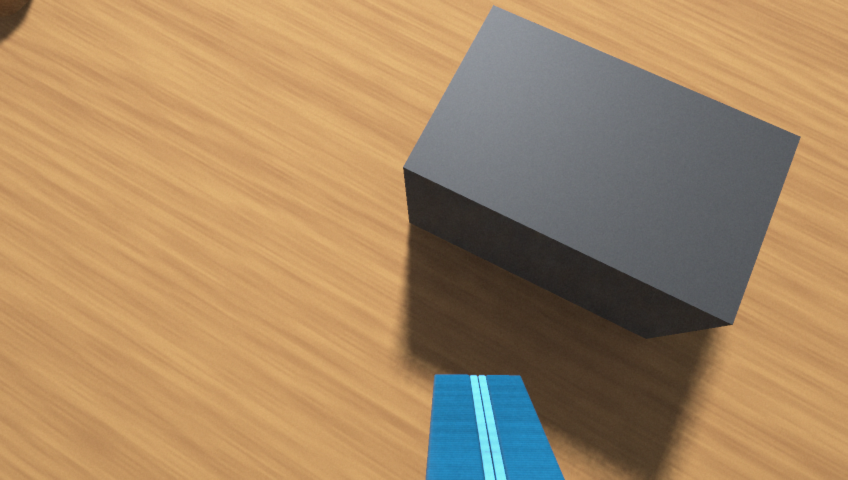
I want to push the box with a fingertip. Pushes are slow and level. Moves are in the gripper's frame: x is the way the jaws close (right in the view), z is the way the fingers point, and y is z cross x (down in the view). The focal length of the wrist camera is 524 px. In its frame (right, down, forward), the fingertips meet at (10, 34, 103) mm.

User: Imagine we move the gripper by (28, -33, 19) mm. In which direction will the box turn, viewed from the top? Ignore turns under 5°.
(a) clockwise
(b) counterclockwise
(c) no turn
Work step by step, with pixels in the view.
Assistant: The push goes from (476, 412) to (603, 231).
In the view, it goes mostly up.
The center of mass is at (576, 186). Projected to the push's height, it's at (588, 170).
The push's line passes right of the center of mass.
Pushing up, right of the center of mass, turns it counterclockwise.
Answer: b
